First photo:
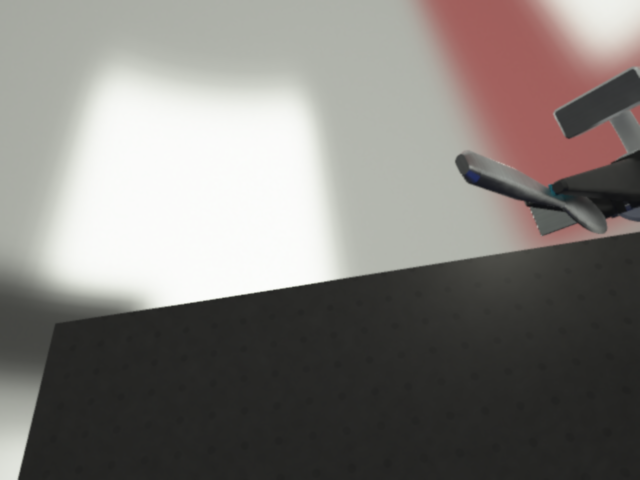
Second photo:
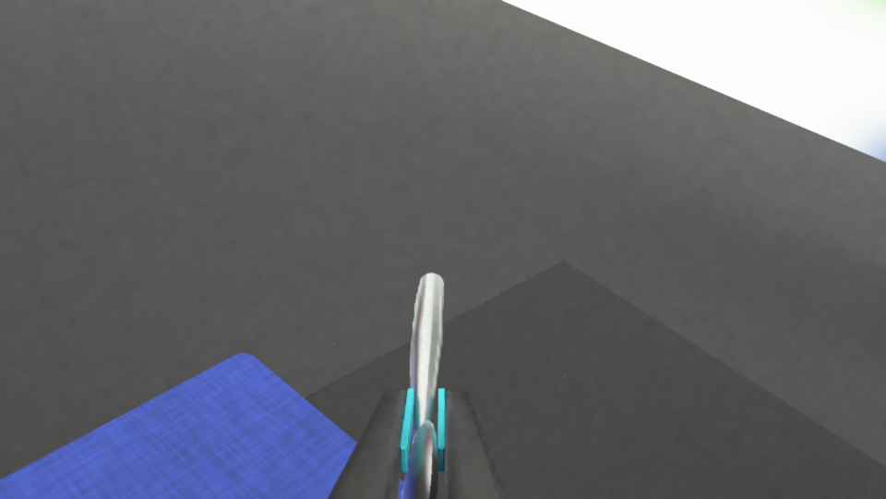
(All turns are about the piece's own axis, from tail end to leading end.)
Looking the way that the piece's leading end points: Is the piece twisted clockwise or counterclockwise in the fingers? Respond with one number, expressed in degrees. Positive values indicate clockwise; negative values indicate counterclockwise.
13
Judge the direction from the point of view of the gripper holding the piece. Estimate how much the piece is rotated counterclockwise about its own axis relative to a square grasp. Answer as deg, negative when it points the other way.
-13
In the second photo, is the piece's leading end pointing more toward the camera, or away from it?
Away
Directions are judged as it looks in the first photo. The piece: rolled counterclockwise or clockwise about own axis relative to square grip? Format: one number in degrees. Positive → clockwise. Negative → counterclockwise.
-13
